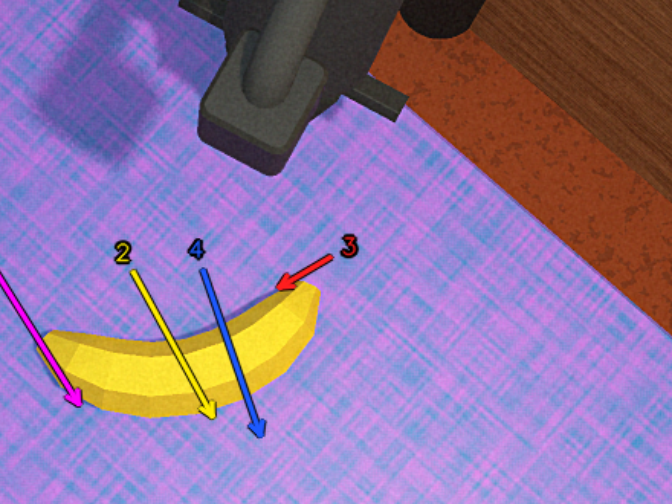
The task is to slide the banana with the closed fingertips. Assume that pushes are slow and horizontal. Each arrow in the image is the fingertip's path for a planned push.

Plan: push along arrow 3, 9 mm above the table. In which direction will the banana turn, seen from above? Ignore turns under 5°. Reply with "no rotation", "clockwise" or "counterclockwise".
no rotation
